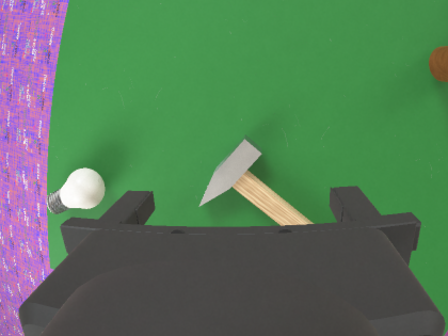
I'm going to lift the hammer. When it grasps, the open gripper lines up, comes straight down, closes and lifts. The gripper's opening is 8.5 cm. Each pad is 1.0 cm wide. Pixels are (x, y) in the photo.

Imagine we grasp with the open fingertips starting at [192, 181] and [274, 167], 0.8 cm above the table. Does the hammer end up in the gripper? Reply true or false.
true
